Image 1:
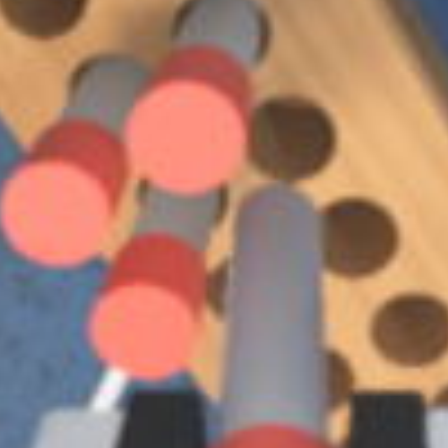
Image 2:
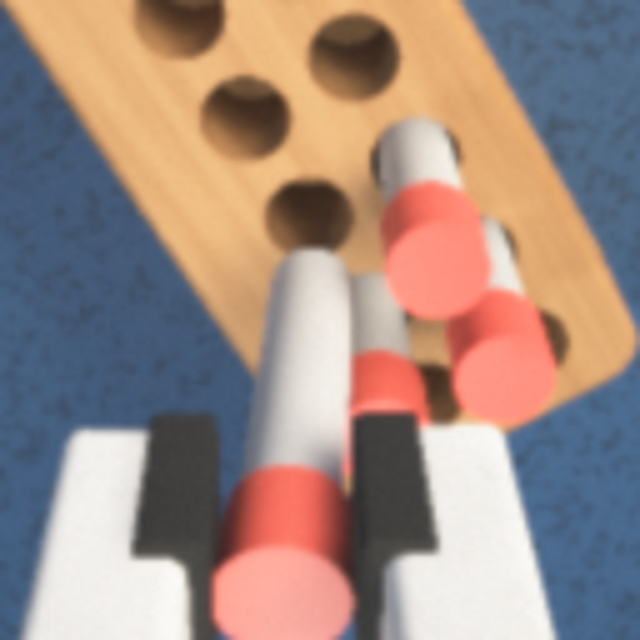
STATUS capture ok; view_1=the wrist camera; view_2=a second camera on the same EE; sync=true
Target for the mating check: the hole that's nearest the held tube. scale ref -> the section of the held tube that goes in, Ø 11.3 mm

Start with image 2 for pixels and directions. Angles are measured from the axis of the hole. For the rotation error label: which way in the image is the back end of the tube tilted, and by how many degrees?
Left, 3°

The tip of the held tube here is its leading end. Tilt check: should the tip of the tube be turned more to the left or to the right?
left
